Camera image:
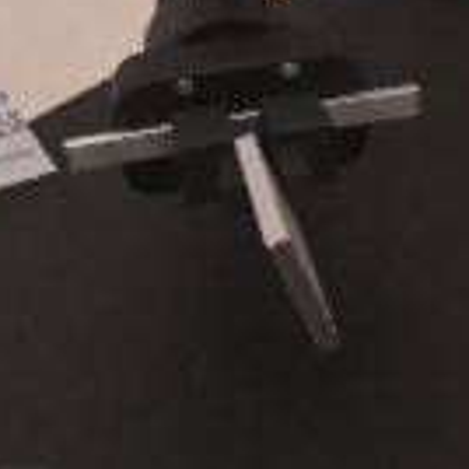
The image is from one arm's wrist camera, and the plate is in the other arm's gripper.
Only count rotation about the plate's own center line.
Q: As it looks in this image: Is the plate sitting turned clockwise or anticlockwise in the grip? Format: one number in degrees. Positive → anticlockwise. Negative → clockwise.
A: +17
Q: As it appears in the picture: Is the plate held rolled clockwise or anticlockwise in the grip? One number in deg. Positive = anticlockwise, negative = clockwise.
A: +17
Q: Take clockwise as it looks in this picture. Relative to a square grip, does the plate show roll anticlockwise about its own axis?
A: yes
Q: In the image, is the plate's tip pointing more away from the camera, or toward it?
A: toward
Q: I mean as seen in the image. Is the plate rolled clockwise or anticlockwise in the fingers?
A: anticlockwise
